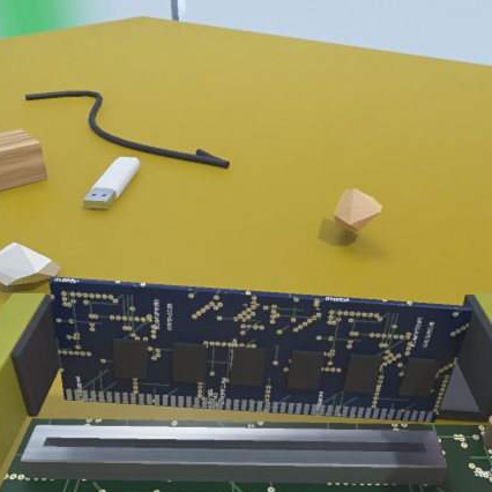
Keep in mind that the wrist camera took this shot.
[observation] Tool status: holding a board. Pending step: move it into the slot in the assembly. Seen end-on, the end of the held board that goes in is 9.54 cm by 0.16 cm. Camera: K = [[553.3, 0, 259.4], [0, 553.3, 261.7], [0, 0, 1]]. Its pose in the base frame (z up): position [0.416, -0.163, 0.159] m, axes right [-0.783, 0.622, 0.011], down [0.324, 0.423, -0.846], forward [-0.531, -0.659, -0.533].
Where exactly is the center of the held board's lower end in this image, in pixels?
(252, 409)
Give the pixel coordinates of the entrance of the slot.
(234, 444)
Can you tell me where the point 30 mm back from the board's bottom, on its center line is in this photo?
(262, 315)
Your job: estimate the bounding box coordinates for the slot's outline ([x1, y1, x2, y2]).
[47, 437, 421, 452]
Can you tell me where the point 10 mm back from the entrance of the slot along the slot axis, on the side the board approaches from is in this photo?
(234, 417)
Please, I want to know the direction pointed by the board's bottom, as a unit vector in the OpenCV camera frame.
[-0.08, 0.86, 0.51]
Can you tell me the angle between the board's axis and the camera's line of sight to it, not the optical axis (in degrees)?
45°
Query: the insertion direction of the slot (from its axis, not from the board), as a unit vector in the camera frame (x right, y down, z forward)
[-0.01, 0.85, 0.53]
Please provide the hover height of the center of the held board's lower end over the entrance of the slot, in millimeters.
6 mm
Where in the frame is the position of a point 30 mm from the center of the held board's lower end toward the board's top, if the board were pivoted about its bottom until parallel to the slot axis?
(252, 317)
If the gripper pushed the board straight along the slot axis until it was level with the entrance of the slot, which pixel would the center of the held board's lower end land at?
(252, 425)
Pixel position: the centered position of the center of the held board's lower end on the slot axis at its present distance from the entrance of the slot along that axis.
(234, 428)
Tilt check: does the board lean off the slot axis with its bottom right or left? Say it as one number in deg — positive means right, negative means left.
-4
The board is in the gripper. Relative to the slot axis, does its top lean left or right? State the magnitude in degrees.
Right, 4°
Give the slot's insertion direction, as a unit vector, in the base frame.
[0.00, 0.00, -1.00]
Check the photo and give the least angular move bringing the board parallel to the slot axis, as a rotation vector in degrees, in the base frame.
[1, 4, 0]
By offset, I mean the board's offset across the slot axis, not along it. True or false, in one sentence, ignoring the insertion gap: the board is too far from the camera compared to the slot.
True, it is too far from the camera.
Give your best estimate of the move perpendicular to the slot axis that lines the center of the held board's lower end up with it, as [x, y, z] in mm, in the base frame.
[7.3, 2.1, 0.0]
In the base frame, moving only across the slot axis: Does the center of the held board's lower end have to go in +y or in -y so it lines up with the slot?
+y
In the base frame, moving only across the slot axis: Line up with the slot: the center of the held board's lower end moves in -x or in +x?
+x
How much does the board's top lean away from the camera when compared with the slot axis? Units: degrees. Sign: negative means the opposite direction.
1
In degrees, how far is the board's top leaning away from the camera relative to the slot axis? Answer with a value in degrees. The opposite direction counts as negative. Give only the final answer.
1
